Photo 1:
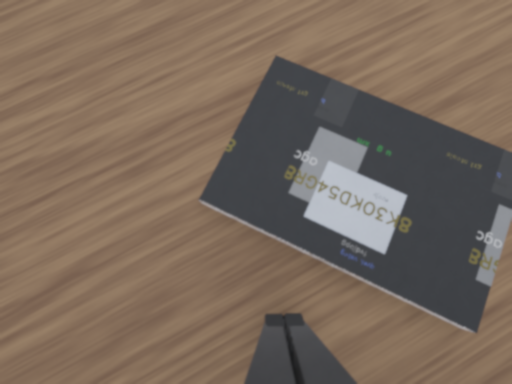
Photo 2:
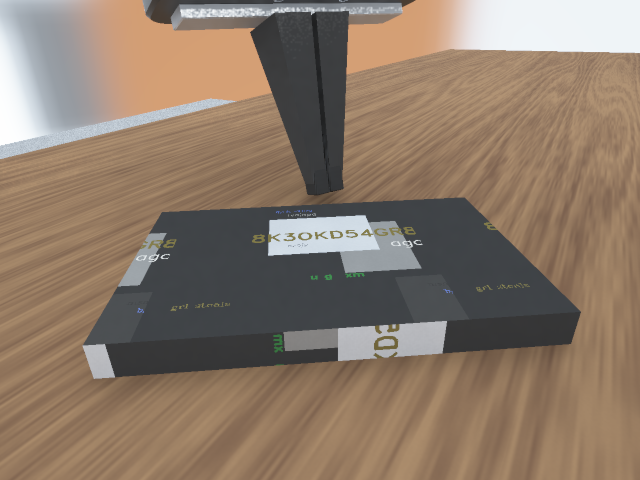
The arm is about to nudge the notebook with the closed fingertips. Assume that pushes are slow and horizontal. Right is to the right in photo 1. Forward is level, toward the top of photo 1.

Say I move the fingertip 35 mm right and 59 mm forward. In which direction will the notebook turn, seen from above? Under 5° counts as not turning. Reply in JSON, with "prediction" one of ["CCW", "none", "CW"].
{"prediction": "none"}

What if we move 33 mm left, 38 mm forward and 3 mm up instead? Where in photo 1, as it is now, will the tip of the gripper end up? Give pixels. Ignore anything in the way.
[213, 241]

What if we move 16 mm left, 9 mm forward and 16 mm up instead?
[246, 309]
